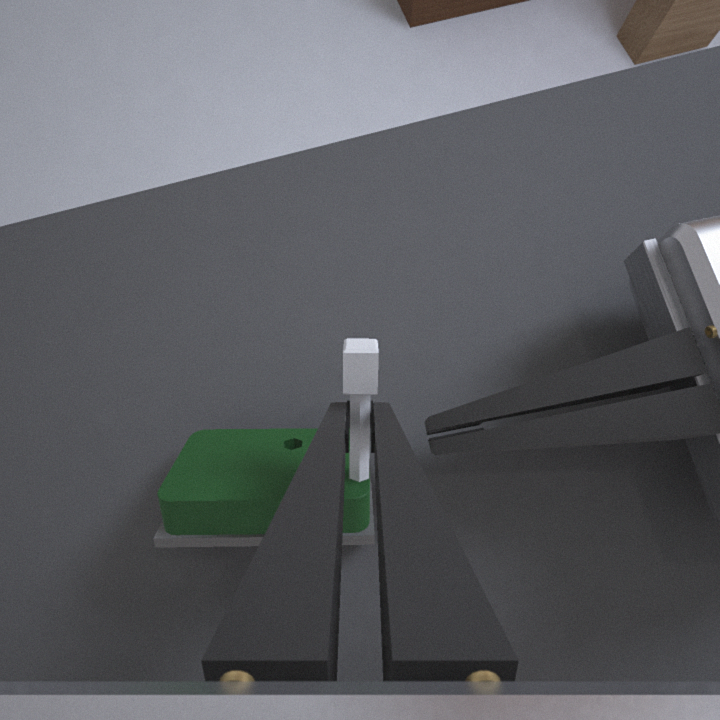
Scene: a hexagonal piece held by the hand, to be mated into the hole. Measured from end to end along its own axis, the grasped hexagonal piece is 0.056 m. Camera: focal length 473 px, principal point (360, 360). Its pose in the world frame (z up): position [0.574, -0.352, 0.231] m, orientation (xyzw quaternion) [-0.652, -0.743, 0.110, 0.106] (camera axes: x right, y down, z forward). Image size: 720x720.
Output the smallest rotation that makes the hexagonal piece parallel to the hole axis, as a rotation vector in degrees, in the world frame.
[0, 0, 0]

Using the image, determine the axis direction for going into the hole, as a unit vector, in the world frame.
[0.75, 0.11, -0.65]

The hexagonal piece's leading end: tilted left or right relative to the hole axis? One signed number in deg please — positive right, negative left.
-1

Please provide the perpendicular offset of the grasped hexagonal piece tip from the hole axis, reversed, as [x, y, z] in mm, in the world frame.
[-11.2, -30.6, -18.0]

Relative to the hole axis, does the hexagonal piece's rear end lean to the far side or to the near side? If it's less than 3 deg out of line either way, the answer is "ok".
ok

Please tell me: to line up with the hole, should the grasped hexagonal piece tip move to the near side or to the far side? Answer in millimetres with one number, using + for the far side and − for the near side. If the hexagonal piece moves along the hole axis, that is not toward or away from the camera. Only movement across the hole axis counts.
+25.7

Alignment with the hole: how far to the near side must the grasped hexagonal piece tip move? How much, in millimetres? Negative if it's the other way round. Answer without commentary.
-25.7

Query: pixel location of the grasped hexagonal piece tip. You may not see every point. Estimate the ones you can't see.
(359, 476)

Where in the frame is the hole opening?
(292, 443)

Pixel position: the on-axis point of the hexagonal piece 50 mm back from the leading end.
(360, 359)

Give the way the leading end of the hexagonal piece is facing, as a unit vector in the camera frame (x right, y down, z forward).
[-0.01, 0.92, 0.39]

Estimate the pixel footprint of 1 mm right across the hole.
2.3

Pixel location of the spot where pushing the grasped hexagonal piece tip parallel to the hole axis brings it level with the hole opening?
(359, 476)

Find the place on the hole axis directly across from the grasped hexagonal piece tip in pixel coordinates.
(292, 443)
